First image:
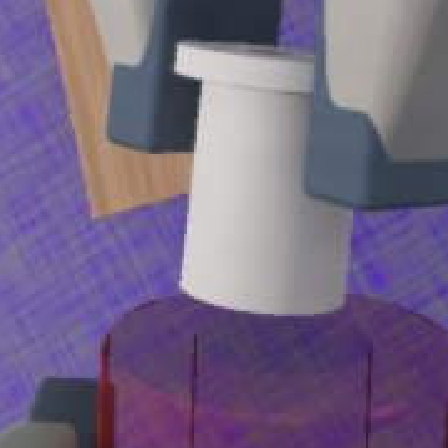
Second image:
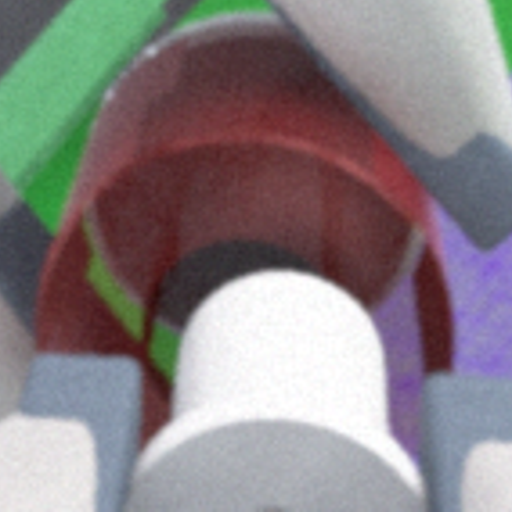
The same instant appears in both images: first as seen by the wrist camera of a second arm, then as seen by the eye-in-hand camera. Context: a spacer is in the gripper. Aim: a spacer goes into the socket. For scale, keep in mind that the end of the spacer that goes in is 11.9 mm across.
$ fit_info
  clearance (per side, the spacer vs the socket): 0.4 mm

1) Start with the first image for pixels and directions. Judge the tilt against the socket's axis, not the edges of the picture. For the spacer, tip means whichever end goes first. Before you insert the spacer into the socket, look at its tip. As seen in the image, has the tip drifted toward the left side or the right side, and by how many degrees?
The left side, 4 degrees
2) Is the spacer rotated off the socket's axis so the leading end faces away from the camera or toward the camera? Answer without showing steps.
toward
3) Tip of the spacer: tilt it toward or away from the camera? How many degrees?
Away, 4°
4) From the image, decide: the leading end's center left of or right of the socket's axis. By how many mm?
left, 1.6 mm
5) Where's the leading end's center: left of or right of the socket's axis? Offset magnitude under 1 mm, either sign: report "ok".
left
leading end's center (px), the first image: (262, 291)
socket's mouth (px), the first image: (283, 340)
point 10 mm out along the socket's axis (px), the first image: (288, 199)
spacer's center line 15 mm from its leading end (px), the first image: (284, 83)
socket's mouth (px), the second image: (243, 339)
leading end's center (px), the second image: (281, 365)
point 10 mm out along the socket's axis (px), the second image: (236, 423)
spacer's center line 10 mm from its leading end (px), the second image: (277, 472)
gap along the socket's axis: 2.9 mm
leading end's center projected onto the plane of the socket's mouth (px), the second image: (281, 342)
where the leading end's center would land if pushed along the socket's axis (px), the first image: (261, 331)
